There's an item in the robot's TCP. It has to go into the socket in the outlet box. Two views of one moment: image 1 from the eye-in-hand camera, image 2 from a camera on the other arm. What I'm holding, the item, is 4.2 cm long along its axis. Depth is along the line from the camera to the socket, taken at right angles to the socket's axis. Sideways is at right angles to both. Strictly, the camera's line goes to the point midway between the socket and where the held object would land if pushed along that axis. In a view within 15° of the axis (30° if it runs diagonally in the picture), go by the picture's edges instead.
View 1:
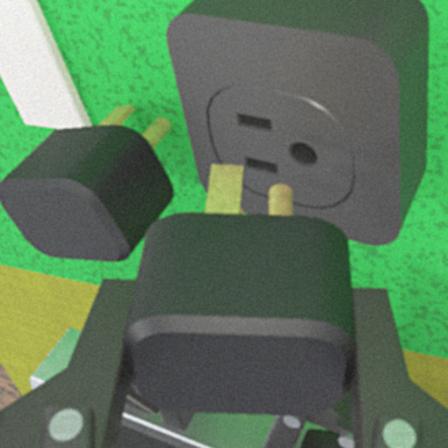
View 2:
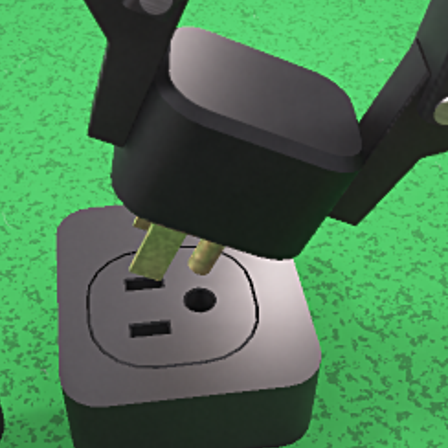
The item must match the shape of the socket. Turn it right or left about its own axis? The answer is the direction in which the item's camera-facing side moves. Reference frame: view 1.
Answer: left
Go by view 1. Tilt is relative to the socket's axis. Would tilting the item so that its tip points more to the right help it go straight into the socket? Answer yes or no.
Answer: yes
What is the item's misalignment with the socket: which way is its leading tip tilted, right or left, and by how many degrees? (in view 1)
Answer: Left, 21 degrees
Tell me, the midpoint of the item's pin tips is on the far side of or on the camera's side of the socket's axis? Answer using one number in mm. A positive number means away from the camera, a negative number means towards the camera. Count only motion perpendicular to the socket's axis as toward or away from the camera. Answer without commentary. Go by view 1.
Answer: 0
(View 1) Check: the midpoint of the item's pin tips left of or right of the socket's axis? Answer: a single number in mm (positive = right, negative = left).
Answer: 0
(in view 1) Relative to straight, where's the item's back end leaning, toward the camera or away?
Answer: It's leaning toward the camera.
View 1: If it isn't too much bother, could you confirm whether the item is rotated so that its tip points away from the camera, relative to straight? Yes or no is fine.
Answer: Yes
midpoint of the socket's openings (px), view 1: (278, 149)
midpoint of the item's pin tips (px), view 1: (252, 189)
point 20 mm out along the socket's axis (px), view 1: (237, 211)
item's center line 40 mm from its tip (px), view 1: (240, 365)
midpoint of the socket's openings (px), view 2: (171, 302)
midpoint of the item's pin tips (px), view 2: (170, 259)
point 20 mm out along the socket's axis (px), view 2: (169, 233)
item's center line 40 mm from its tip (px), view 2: (261, 98)
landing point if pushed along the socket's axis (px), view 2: (172, 303)
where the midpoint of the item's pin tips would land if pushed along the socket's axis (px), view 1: (279, 150)
